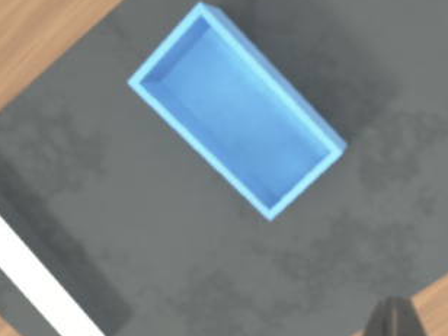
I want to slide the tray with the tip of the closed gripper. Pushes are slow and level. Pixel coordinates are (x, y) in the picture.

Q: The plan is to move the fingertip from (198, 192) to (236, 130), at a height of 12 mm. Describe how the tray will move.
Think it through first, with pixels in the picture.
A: In the picture, it goes mostly up.
The center of mass is at (246, 115).
The push's line passes through the center of mass.
Pushing up, through the center of mass, slides it with almost no turn.
Answer: It slides along with almost no turn.
